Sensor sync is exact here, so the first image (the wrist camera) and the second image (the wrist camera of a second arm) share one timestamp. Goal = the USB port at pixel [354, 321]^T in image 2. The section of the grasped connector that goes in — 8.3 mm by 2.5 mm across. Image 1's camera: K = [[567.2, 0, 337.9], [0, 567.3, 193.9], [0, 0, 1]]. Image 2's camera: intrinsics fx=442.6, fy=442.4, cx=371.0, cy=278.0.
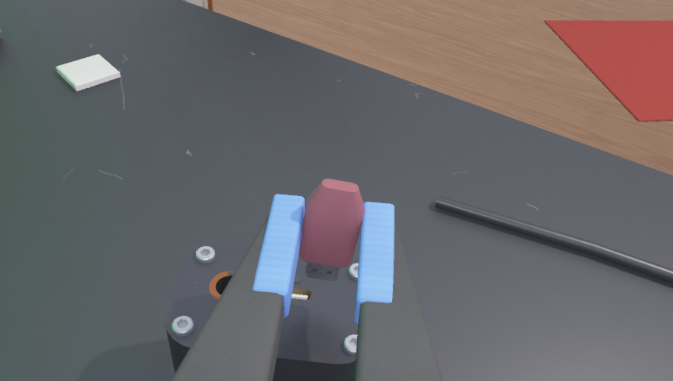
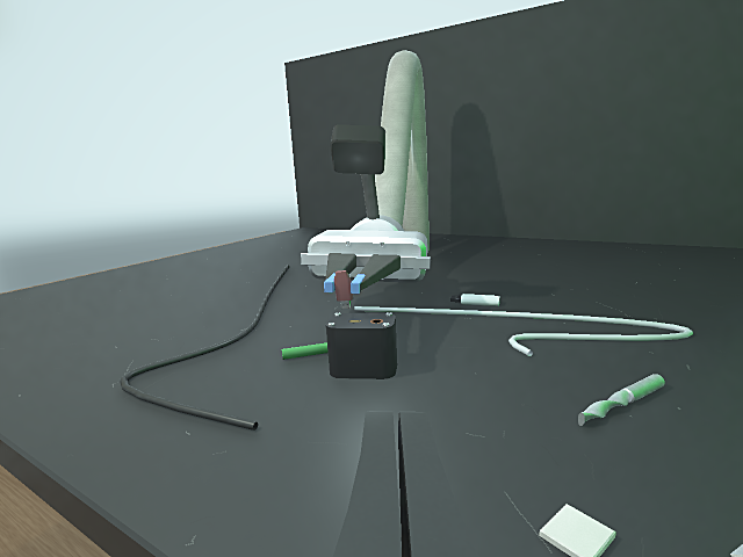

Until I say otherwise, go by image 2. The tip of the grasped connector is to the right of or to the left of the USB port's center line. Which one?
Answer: left

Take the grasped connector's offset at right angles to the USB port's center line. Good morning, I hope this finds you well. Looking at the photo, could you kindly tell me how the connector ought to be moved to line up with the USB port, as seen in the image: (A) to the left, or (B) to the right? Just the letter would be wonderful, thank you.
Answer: B

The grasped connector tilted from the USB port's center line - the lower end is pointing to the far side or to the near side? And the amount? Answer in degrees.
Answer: 1 degree to the far side

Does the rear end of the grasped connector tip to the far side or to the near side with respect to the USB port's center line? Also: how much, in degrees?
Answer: 1 degree to the near side

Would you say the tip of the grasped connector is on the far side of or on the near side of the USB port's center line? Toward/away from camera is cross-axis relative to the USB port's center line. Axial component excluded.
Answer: far side

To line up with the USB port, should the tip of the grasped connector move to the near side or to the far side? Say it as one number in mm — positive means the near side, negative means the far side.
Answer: 2.8

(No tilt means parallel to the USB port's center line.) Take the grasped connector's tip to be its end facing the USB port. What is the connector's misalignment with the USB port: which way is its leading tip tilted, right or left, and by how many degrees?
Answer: Right, 4 degrees

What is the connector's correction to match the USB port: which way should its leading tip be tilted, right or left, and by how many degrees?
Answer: Left, 4 degrees

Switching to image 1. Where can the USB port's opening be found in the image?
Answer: [295, 293]

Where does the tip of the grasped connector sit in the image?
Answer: [320, 276]

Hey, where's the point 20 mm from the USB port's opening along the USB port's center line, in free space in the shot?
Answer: [298, 242]

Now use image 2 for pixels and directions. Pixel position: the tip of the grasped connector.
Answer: [346, 308]

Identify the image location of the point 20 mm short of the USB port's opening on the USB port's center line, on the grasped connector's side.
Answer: [353, 296]

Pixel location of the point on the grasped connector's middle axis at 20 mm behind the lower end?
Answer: [342, 284]

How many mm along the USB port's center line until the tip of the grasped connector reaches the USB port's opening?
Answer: 10.2 mm

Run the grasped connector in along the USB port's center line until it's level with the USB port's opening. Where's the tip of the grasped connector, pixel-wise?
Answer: [347, 320]

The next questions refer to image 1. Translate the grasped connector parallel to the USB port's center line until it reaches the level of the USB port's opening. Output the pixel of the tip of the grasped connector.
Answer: [317, 300]

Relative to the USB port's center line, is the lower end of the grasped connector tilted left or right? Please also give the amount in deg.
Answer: 4 degrees left

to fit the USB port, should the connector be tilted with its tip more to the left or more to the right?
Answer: right

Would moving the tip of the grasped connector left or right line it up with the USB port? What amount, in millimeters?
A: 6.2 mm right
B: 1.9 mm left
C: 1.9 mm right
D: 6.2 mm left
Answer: D

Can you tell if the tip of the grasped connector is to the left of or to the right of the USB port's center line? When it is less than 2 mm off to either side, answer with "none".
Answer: right
